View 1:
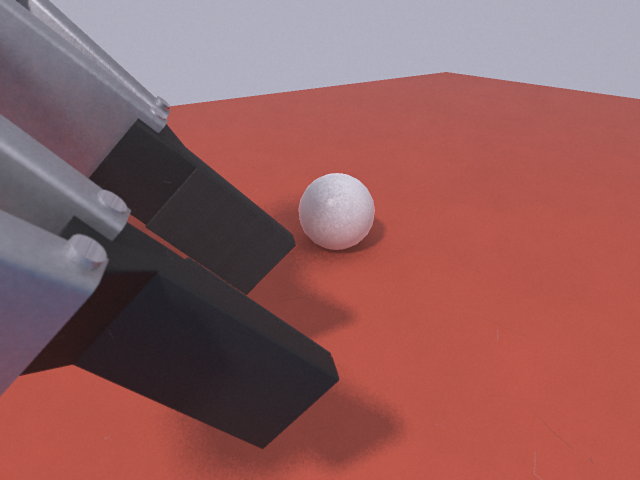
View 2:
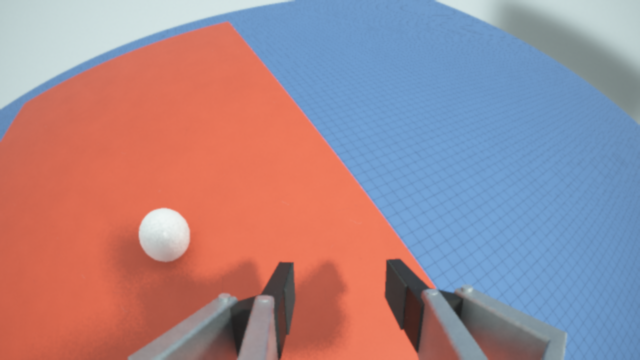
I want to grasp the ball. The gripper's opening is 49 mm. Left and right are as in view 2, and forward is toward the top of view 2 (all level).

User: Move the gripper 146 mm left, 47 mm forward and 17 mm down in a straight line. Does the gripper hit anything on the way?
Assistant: Yes
